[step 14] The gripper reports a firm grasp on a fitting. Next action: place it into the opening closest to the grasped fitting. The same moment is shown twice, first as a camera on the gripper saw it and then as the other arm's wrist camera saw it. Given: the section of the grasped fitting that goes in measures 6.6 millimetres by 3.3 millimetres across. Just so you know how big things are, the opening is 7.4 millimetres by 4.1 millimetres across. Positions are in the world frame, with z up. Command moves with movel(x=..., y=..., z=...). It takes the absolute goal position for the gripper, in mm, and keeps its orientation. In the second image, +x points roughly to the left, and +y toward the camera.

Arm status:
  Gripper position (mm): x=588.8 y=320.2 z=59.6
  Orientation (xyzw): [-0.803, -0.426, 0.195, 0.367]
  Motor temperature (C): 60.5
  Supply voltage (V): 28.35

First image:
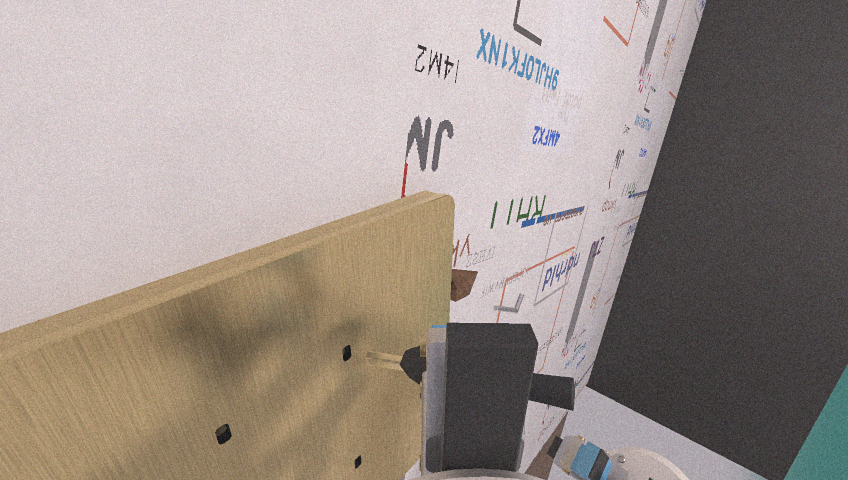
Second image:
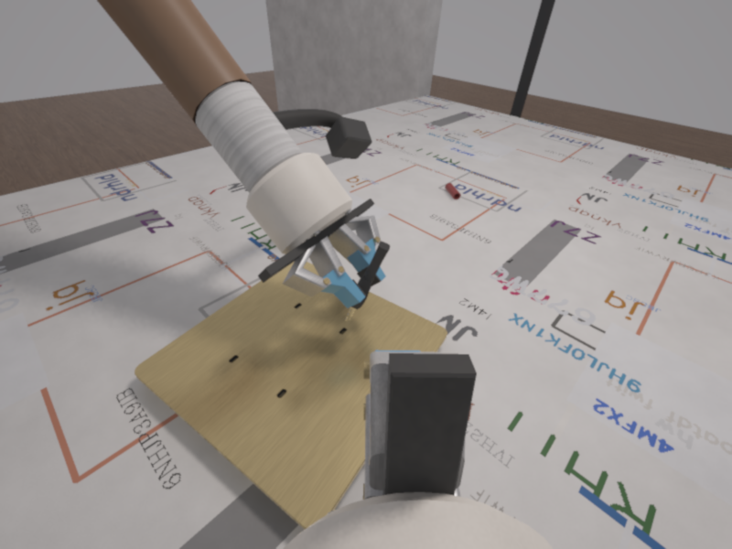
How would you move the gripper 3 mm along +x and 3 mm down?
movel(x=591.8, y=320.2, z=56.6)
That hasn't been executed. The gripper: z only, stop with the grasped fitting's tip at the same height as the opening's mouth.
movel(x=588.8, y=320.2, z=47.2)
